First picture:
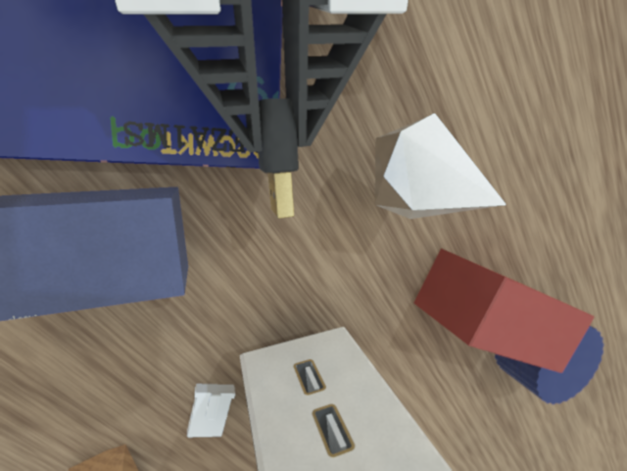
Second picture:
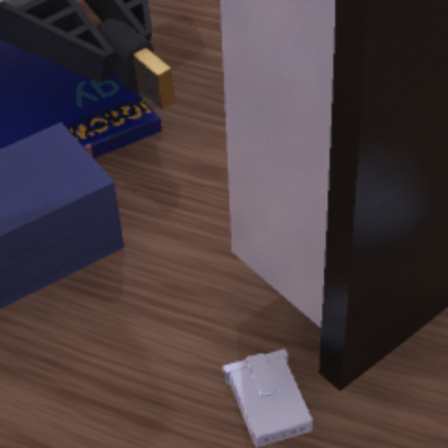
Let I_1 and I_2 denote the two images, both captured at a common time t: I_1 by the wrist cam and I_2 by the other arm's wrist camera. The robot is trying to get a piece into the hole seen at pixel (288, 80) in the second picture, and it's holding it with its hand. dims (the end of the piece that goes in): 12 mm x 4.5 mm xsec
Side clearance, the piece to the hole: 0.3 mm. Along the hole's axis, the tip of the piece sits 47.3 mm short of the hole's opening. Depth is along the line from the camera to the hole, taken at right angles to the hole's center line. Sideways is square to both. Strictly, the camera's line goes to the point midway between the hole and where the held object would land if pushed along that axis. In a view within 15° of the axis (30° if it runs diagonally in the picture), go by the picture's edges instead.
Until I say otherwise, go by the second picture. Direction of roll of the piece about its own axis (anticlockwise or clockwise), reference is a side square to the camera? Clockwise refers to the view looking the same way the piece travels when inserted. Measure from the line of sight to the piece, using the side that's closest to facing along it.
anticlockwise
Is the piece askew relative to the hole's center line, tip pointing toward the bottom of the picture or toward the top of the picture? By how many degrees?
2 degrees down
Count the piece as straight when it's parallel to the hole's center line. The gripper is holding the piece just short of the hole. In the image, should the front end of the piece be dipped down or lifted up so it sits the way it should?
up
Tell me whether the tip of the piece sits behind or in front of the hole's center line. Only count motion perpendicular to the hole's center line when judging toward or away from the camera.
behind
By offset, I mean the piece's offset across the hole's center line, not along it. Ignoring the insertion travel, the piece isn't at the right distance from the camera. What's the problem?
It's too far from the camera.
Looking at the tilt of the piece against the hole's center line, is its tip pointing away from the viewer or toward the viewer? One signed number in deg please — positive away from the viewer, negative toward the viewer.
-1
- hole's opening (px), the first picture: [332, 428]
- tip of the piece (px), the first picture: [282, 213]
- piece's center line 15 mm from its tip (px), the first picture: [277, 159]
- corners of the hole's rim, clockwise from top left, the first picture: [314, 411], [332, 405], [352, 447], [331, 455]
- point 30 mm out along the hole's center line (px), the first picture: [322, 320]
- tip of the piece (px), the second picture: [167, 89]
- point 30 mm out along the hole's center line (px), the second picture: [202, 21]
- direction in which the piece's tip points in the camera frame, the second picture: [0.61, 0.46, -0.65]
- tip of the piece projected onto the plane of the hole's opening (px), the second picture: [288, 183]
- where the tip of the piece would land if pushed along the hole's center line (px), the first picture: [298, 353]
